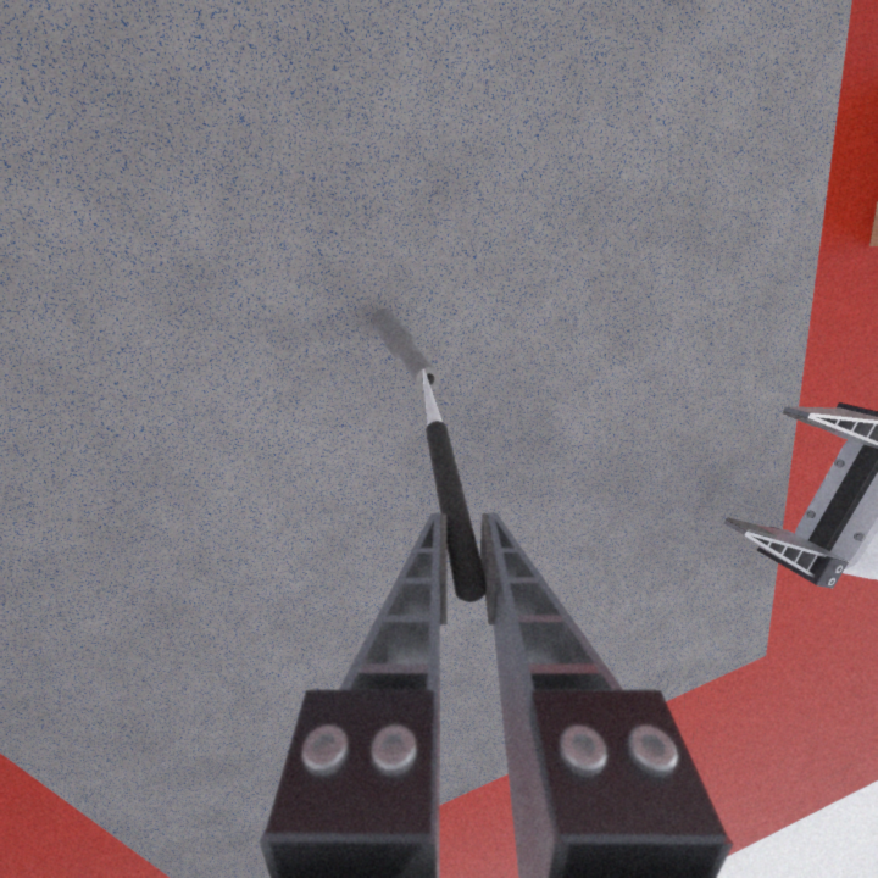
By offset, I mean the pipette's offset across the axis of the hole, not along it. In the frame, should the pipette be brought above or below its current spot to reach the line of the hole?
Below
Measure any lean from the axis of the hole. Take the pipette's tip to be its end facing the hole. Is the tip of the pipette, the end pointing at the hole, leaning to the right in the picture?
Yes
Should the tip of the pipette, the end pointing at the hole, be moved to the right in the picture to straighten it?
No
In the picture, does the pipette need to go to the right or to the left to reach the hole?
It needs to go to the right.
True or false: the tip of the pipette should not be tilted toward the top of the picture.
True
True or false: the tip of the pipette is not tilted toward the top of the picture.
False
